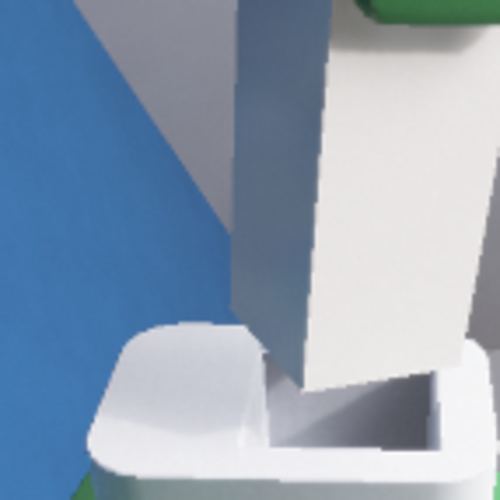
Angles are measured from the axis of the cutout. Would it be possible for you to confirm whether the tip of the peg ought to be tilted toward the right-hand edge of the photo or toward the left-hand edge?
It ought to be tilted toward the right-hand edge.
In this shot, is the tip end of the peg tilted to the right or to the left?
It's tilted to the left.
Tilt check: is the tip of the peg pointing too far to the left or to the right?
left
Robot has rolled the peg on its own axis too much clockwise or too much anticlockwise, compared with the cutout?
anticlockwise
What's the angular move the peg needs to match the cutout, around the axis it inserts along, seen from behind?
30 degrees clockwise
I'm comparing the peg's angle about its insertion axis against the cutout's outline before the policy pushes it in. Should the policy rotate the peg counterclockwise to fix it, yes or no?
No.
